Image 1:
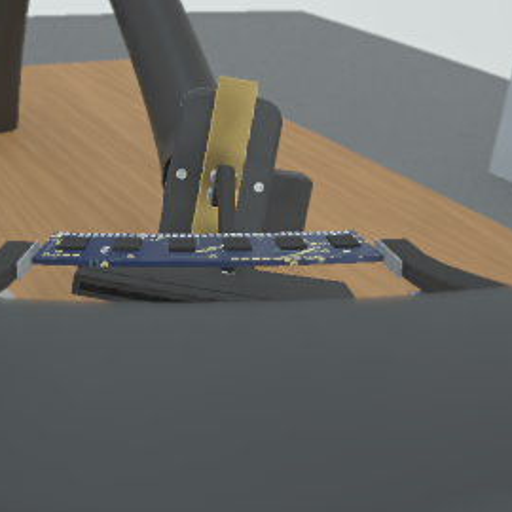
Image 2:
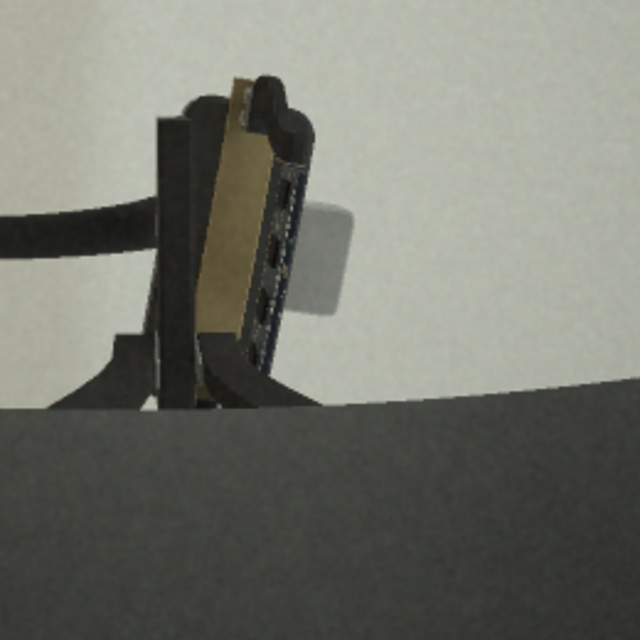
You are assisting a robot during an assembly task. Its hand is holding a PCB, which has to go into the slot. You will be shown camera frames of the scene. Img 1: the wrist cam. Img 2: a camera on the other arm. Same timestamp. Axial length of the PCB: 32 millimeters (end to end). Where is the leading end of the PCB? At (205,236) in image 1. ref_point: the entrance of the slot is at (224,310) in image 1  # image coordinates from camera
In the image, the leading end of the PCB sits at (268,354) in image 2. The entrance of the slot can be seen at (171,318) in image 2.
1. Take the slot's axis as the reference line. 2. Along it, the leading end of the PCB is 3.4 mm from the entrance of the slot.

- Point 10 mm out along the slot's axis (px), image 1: (225,322)
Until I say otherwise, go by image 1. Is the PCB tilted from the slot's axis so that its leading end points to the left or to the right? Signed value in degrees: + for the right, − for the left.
-1
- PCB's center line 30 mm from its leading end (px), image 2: (256,323)
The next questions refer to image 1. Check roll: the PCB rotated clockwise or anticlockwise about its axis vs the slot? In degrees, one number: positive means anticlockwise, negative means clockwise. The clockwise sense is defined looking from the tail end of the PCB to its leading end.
10
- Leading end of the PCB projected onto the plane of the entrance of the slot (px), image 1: (204,233)
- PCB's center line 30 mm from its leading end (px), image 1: (209,262)
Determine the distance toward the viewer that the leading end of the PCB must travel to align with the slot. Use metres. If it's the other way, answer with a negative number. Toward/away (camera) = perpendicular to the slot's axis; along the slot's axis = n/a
-0.0241
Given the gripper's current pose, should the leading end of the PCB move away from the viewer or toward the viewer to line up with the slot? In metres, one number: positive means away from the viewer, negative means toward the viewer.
0.0241
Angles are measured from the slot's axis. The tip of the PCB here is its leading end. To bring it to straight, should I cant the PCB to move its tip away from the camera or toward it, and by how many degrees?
Tip toward the camera, 2°
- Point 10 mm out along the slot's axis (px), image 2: (170,308)
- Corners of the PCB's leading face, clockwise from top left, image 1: (61,232), (346,230), (346,236), (61,237)
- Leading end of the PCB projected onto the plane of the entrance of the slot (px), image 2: (270,358)
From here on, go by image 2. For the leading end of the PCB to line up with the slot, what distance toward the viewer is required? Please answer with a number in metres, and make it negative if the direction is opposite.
0.0158
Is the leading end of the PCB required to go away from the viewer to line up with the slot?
No
